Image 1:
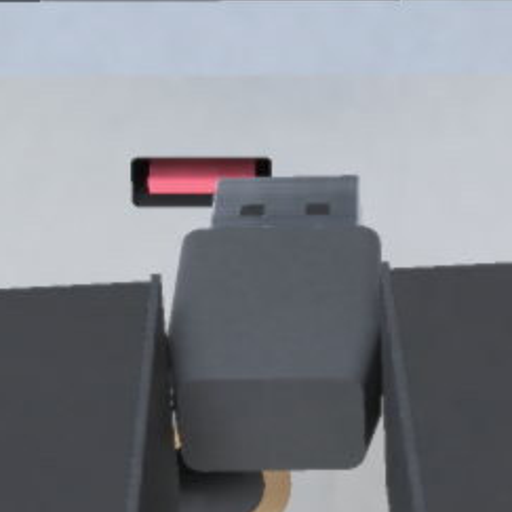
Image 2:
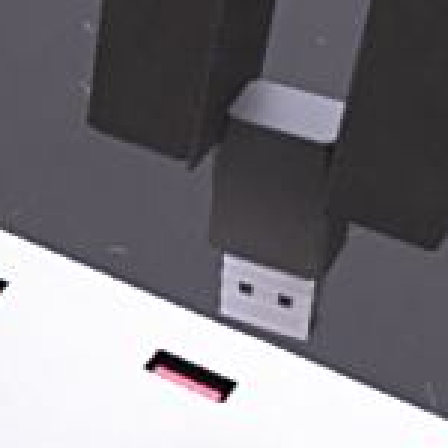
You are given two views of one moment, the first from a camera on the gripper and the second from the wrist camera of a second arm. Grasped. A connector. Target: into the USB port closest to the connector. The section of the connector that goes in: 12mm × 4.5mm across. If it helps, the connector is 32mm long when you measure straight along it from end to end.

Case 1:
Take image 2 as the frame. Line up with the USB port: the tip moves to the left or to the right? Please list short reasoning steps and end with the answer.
Tip at (268,317), USB port at (190,375)
Gap along the axis ≈ 10.9 mm
Pushed straight in, it lands at (257,377)
Its miss has a component of 66.4 px to the right
Scale that way ≈ 7.51 px/mm
Offset = 66.4 / 7.51 = 8.8 mm
Final answer: Left

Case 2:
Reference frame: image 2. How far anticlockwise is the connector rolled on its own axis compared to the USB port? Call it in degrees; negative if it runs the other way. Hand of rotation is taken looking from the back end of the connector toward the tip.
3

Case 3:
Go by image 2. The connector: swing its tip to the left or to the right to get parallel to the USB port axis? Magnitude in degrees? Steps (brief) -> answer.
Tip at (268,317)
30 mm back along its center line: (290,122)
If it were straight, that would be at (303,127)
The difference has a component of 14.0 px to the left
At about 8.79 px/mm, that's 14.0 / 8.79 = 1.6 mm
Its back end leans asin(1.6 / 30) = 3° that way, so its tip points to the right
Final answer: 3° left

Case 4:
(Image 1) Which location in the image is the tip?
(289,198)

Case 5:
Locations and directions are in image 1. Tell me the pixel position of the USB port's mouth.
(201,182)

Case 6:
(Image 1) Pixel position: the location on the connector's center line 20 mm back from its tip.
(278,332)

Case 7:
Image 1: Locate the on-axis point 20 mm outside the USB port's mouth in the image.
(196,304)

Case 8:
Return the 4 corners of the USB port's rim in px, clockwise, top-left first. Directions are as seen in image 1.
(129,157), (271,156), (271,206), (132,207)

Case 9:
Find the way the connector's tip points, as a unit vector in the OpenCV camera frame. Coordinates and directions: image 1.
[0.05, -0.55, 0.83]

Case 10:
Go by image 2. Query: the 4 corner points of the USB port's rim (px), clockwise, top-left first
(159,346), (241,382), (223,406), (140,369)

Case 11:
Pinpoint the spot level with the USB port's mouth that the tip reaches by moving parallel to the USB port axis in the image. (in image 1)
(286,136)

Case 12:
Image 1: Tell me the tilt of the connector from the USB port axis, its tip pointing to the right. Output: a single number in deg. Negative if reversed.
3

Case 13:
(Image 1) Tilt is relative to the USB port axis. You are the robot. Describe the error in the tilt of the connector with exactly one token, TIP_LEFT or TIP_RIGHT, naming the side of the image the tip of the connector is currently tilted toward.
TIP_RIGHT
